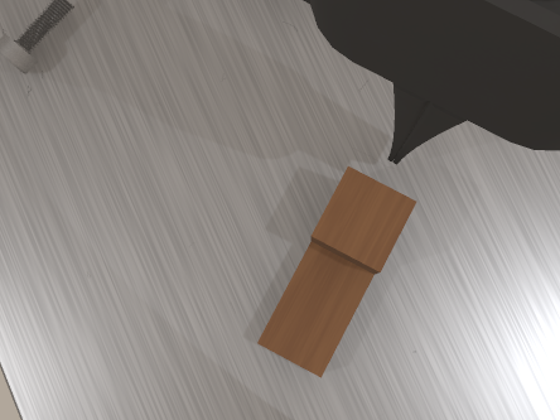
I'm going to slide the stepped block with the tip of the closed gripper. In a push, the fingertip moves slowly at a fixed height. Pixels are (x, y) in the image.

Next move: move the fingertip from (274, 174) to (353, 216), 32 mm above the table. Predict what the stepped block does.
It slides, and turns clockwise by about 15° (seen from above).
